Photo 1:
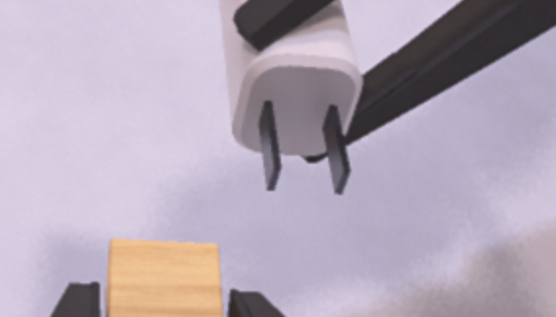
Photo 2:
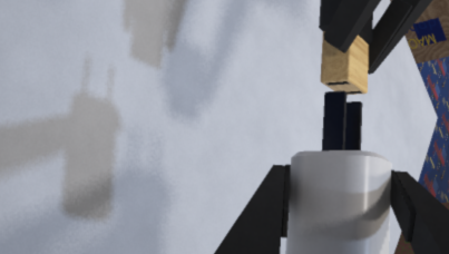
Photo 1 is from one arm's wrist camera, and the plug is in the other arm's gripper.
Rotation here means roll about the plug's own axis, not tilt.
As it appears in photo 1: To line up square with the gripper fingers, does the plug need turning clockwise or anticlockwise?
anticlockwise
